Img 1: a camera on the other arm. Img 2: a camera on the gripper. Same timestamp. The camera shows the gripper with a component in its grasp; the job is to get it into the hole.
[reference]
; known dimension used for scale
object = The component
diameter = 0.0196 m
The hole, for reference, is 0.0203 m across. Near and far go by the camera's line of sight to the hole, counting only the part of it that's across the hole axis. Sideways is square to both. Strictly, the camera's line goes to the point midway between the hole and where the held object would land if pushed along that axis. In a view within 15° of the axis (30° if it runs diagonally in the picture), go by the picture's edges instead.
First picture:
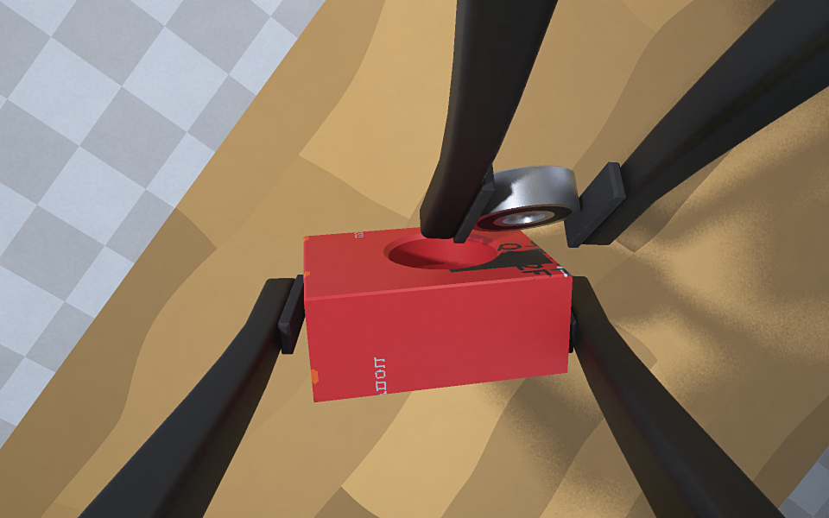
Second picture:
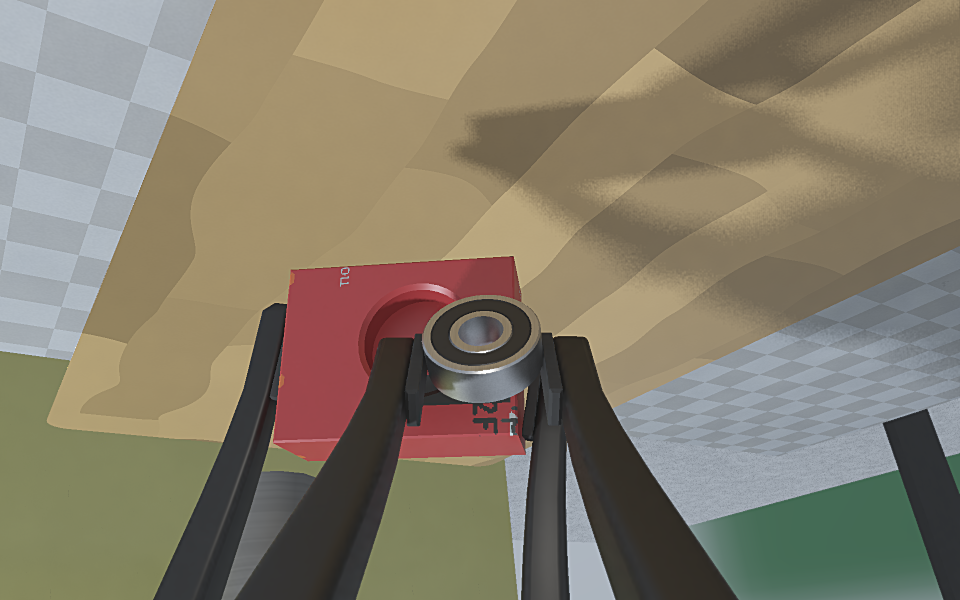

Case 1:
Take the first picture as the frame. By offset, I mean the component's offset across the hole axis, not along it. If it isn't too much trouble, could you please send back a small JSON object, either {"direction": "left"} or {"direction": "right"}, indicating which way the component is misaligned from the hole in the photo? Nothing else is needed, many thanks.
{"direction": "right"}
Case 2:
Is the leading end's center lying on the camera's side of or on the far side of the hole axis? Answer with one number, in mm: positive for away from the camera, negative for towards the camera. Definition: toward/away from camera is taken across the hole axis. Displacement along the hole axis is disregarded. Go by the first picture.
-3.2
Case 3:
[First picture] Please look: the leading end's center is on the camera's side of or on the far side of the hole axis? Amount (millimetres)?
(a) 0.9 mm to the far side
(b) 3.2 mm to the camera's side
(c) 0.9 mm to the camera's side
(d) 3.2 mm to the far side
b
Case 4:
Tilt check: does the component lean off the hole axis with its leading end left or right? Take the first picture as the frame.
right
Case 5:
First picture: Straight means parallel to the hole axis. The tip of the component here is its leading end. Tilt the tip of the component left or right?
Left
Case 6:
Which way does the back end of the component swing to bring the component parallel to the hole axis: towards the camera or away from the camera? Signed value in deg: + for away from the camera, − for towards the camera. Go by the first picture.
-28
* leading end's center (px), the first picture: (523, 218)
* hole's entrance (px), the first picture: (442, 249)
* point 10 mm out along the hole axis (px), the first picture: (441, 196)
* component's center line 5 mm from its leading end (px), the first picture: (520, 191)
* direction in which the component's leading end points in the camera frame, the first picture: [0.10, 0.98, -0.16]
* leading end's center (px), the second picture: (485, 360)
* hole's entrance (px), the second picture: (417, 338)
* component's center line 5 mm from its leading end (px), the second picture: (481, 338)
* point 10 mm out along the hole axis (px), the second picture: (404, 319)
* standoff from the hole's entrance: 6.7 mm
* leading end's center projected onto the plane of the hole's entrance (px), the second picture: (489, 372)
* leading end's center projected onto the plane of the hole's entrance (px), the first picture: (522, 254)
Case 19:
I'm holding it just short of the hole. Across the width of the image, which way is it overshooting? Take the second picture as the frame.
To the right.
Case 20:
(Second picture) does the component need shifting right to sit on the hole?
no
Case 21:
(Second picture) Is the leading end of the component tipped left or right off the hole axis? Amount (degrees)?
left, 13°
